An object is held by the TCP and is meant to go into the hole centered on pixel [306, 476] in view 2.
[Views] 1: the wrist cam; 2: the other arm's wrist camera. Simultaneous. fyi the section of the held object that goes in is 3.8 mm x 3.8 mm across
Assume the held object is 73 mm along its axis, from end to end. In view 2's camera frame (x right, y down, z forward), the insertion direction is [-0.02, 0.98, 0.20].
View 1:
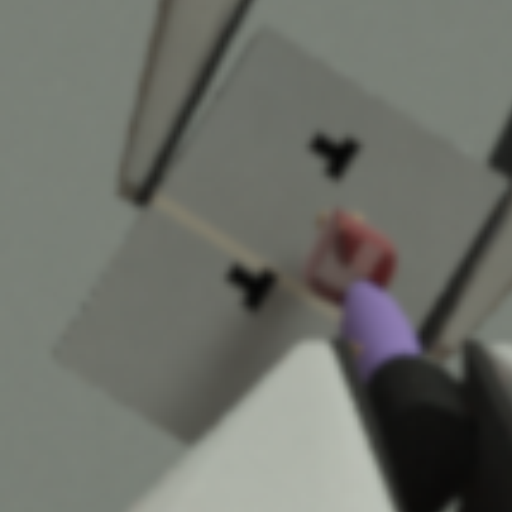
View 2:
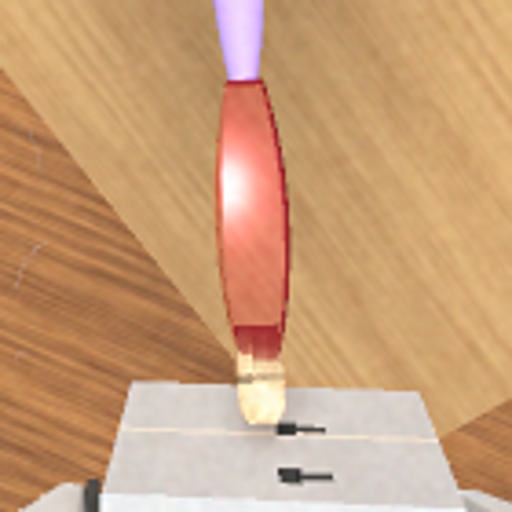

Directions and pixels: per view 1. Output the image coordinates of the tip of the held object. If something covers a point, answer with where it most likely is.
(334, 222)

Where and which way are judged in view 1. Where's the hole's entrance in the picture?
(331, 151)

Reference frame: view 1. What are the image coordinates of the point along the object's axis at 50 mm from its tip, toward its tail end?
(385, 365)

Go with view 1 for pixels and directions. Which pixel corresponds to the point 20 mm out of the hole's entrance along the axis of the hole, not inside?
(357, 141)

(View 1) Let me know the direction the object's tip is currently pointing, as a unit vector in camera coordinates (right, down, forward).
[0.00, -0.16, 0.99]

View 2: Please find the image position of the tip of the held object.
(262, 422)

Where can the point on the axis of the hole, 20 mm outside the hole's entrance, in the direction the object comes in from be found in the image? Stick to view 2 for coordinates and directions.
(316, 236)

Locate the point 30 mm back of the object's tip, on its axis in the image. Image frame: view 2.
(242, 72)

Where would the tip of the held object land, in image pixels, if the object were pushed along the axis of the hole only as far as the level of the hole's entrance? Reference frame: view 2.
(261, 455)

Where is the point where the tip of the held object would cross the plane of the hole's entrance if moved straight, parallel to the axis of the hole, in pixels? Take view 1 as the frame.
(330, 222)

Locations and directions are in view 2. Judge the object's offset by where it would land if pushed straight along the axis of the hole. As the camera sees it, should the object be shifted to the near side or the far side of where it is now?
the near side

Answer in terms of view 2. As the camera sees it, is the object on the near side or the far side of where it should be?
the far side

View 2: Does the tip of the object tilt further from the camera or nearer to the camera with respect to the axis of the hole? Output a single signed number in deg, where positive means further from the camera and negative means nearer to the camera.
-12

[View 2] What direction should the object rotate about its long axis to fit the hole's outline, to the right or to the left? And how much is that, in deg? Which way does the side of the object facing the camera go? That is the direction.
Hard to tell from this view: probably between 14° left and 15° right. A closer look or another angle would help.

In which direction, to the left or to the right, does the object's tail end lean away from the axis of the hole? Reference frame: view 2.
left

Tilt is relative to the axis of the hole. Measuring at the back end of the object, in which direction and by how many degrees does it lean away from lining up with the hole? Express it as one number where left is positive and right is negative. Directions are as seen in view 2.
+6°
